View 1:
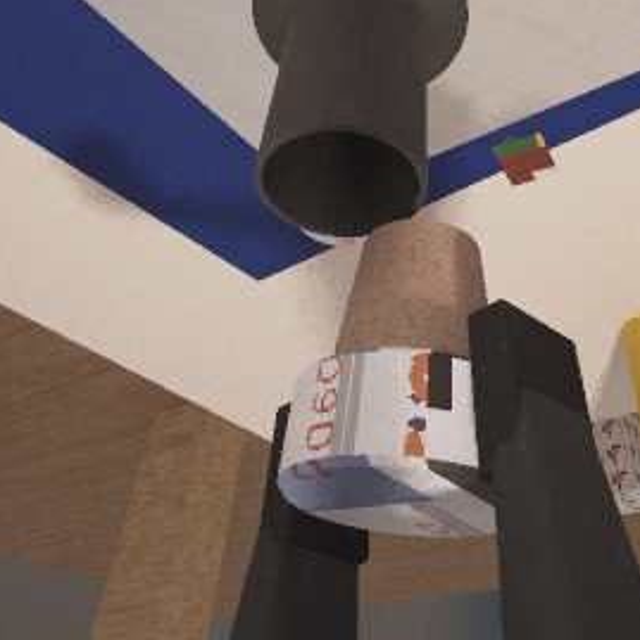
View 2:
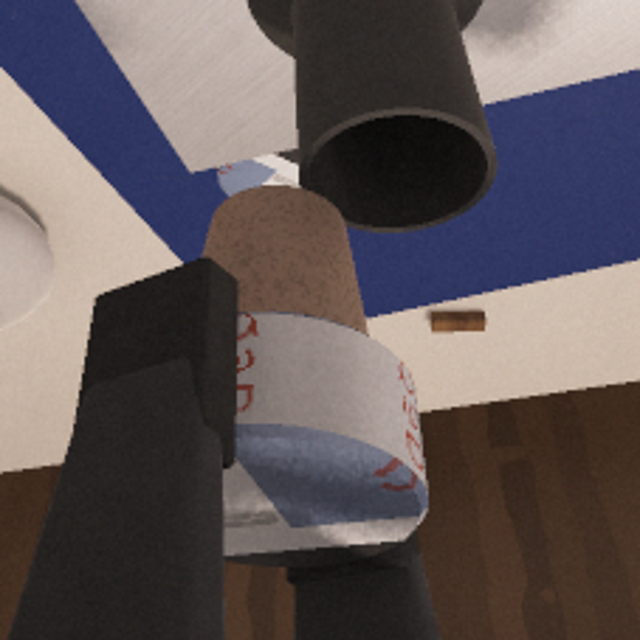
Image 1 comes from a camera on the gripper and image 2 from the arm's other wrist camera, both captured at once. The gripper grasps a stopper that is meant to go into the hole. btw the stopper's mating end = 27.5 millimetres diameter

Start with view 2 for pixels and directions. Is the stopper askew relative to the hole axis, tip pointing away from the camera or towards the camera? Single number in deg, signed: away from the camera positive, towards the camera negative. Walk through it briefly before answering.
Tip at (278, 230)
30 mm back along its center line: (272, 409)
If it were straight, that would be at (280, 416)
The difference has a component of 6.6 px towards the camera
At about 3.31 px/mm, that's 6.6 / 3.31 = 2.0 mm
Its tail end leans asin(2.0 / 30) = 4° that way, so its tip points away from the camera
So: 4
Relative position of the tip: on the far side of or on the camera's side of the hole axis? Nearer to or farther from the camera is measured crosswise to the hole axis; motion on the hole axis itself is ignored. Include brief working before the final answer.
View 2: tip at (278, 230), hole at (396, 175)
View 1: tip at (421, 252), hole at (340, 185)
Let g be the gap along the axis, d the offset away from view 2's camera, and s the offset to the right in view 2
s ≈ -19.9 mm
In view 2 it looks 6.5 mm out along the axis: 0.79 g + 0.61 d + 0.06 s = 6.5
In view 1 it looks 16.9 mm across the axis (right is positive): 0.89 d - 0.45 s = 16.9
Solving: g = 2.8 mm, d = 8.9 mm
So: Far side
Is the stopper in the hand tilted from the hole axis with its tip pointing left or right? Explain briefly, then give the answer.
Tip at (278, 230)
30 mm back along its center line: (272, 409)
If it were straight, that would be at (280, 416)
The difference has a component of 6.2 px left
At about 7.33 px/mm, that's 6.2 / 7.33 = 0.8 mm
Its tail end leans asin(0.8 / 30) = 2° that way, so its tip points right
So: Right
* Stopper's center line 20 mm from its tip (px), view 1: (415, 355)
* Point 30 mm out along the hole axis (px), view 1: (321, 345)
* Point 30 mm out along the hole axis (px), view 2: (426, 359)
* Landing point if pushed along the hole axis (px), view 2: (277, 215)
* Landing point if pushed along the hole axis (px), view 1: (421, 239)
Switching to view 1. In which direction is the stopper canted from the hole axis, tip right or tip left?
Right
